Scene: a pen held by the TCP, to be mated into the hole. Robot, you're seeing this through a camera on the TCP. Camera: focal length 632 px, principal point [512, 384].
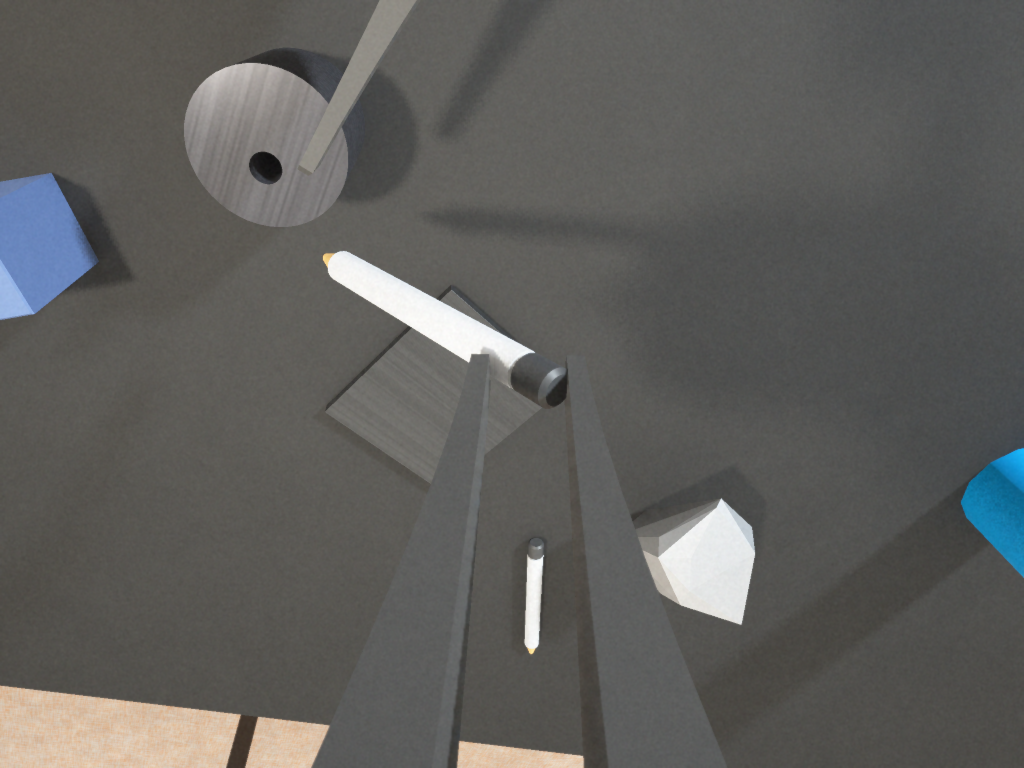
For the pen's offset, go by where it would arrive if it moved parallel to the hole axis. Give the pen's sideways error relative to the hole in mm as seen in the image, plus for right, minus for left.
+15.5 mm
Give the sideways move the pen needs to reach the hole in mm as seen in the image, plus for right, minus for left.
-15.5 mm
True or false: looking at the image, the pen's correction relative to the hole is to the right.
False
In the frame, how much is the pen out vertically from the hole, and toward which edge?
19.9 mm, toward the bottom edge
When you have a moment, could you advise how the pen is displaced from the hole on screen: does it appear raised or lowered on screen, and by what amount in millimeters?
Lowered, 19.9 mm
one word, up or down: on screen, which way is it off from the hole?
down
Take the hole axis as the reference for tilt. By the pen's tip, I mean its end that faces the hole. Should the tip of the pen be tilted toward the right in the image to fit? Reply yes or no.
yes
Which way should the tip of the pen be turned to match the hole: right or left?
Right
